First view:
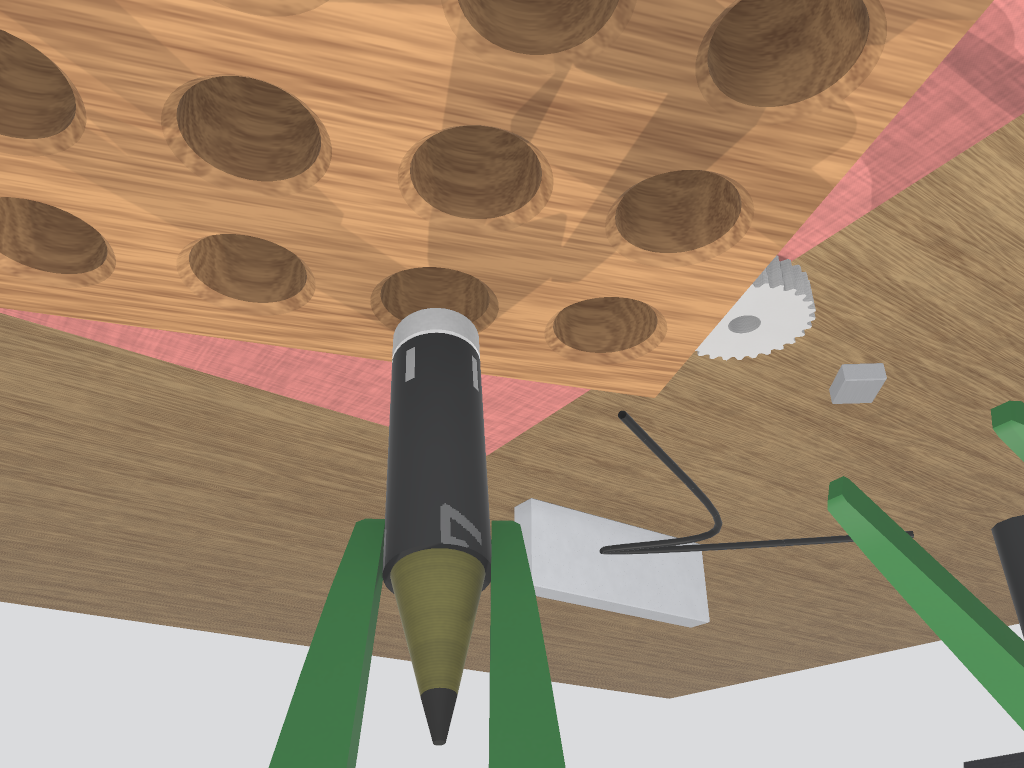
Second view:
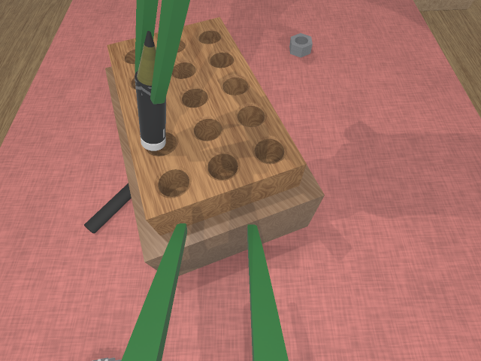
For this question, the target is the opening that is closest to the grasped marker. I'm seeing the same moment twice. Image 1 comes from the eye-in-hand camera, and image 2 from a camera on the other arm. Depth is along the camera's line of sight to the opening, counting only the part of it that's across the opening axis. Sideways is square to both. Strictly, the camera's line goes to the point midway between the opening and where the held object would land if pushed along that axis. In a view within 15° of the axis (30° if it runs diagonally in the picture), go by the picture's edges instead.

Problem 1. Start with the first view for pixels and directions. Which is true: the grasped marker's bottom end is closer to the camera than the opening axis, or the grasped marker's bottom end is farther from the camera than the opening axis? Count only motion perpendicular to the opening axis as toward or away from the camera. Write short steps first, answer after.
The first view: leading end at (436, 337), opening at (434, 306)
The second view: leading end at (153, 142), opening at (161, 142)
Let g be the gap along the axis, d the offset away from the first view's camera, and s the offset to the right in the first view
s ≈ 0.7 mm
In the first view it looks 6.7 mm out along the axis: 0.82 g + 0.57 d = 6.7
In the second view it looks -5.8 mm across the axis (right is positive): -1.0 d + 0.05 s = -5.8
Solving: g = 4.1 mm, d = 5.8 mm
Final answer: Farther
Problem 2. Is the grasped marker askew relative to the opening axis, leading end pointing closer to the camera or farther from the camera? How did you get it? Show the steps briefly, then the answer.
If it were straight, the grasped marker would be seen about 57° from end-on
It's seen about 42° from end-on
Its tail end leans 57 - 42 = 15° closer to the camera, so its leading end points farther from the camera
Final answer: Farther
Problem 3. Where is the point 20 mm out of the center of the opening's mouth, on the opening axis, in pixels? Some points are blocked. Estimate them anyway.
(430, 387)
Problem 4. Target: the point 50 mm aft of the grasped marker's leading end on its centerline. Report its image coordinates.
(437, 527)
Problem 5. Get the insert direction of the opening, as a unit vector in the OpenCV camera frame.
[0.00, -0.87, 0.50]
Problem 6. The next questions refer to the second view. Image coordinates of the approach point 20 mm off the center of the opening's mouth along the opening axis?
(154, 125)
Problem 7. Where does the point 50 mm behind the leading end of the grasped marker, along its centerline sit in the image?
(151, 90)
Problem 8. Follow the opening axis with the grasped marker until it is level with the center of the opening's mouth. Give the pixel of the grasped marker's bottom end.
(155, 145)
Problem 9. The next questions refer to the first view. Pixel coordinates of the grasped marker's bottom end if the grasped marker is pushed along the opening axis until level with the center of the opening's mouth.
(437, 321)
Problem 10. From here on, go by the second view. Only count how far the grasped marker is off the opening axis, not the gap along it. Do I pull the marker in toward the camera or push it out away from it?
Push it out away from the camera, 0.8 mm.
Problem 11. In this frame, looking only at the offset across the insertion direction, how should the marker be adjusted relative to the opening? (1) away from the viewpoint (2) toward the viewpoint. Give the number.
1
